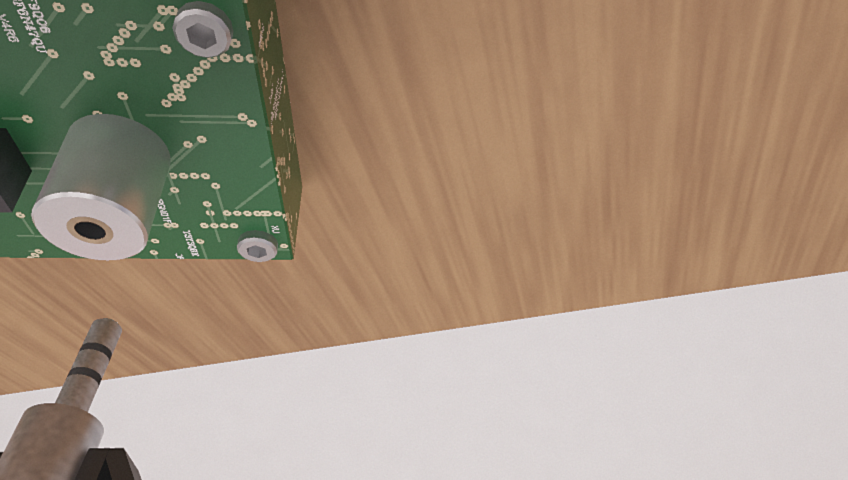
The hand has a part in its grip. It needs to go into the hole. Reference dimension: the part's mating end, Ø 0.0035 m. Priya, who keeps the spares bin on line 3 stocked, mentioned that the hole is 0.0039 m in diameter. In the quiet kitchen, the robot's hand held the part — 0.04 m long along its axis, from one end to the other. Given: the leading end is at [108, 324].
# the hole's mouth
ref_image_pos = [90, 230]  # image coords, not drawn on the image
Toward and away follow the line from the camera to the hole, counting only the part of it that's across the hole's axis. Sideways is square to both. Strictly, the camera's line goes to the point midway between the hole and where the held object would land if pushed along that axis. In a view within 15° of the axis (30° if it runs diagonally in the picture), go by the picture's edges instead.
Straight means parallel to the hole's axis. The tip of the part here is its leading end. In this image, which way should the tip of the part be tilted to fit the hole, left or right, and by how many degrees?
Left, 5 degrees
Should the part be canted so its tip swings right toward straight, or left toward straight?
Left
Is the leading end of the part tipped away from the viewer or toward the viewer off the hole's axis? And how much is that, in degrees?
Away, 9 deg
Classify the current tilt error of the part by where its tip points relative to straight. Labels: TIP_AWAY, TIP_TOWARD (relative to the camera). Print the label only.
TIP_AWAY
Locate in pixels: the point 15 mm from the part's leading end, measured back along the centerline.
[60, 433]
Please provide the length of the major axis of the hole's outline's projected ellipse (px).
33 px
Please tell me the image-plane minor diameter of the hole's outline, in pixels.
17 px
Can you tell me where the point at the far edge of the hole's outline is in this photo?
[87, 238]
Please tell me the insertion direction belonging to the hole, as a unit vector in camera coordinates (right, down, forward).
[-0.02, -0.79, 0.62]
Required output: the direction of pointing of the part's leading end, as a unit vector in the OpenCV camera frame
[-0.02, -0.67, 0.74]
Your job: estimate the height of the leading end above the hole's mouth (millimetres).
13.2 mm
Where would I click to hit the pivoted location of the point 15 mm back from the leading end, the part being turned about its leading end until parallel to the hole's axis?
[70, 444]
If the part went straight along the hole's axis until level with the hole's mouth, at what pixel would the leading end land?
[135, 239]
